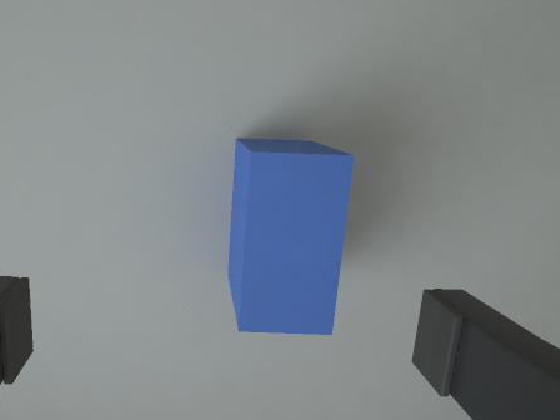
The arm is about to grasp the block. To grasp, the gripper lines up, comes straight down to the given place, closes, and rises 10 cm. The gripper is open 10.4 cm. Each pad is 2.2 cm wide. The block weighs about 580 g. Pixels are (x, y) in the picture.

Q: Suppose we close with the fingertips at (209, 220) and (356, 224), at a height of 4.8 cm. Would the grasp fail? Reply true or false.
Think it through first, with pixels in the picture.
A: Way in: clear.
The fingers overlap it by 4.5 cm from their tips.
Width at the pads: 6.0 cm
Once gripped, the pads press on it head-on.
Weight: about 580 g
Center of mass: (279, 226), 0.4 cm horizontally from the middle of where it's gripped
The pads can hold that.
Answer: false
